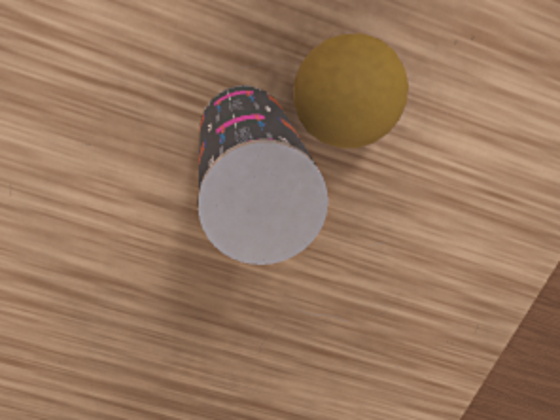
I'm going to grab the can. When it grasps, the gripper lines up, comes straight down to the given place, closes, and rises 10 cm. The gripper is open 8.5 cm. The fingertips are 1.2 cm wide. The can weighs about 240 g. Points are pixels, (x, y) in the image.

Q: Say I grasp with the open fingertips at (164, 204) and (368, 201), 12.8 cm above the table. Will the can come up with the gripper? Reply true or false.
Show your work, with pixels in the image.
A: Way in: clear.
The fingers overlap it by 0.6 cm from their tips.
Width at the pads: 5.1 cm
Once gripped, the pads press on it head-on.
Weight: about 240 g
Center of mass: (251, 160), 0.1 cm horizontally from the middle of where it's gripped
The pads can hold that.
Answer: true
